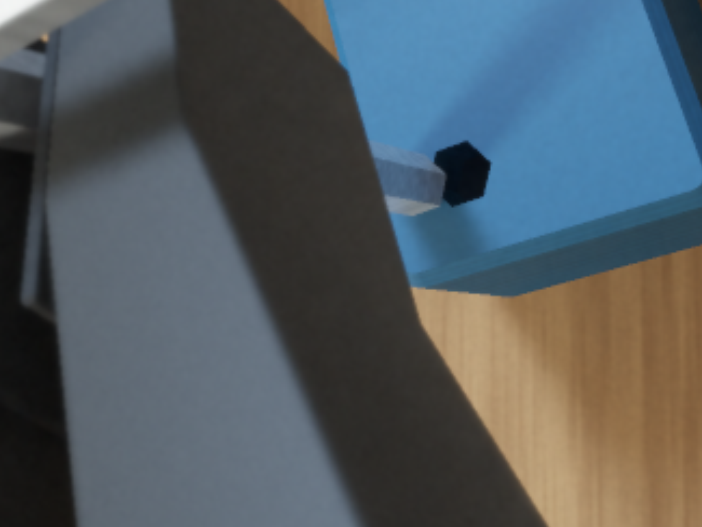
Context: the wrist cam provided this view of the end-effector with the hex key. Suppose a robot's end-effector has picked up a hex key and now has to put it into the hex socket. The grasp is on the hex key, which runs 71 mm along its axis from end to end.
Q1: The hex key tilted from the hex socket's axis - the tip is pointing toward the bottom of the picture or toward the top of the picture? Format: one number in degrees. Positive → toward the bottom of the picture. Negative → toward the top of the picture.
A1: -1

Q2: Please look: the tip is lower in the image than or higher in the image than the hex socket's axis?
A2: lower

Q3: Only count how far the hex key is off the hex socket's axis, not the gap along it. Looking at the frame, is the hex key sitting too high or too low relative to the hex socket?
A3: Too low

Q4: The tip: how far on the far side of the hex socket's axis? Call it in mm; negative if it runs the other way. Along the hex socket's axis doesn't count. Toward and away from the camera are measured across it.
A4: 3

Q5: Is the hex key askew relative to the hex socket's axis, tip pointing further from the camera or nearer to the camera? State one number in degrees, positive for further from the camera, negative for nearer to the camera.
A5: -1

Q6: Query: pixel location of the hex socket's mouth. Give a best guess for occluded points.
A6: [459, 173]

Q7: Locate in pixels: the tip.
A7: [420, 185]

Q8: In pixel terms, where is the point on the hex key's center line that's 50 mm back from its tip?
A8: [88, 114]

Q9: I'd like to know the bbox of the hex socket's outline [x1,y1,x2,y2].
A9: [429, 141, 490, 205]

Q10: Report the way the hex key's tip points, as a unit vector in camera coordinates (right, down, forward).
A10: [0.61, 0.15, 0.77]

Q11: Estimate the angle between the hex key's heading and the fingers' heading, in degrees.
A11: 64°

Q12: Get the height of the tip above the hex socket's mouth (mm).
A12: 0 mm

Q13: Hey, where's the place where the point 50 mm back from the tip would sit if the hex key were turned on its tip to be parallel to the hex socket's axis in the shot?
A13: [107, 101]

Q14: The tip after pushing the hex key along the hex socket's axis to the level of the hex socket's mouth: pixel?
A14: [421, 185]
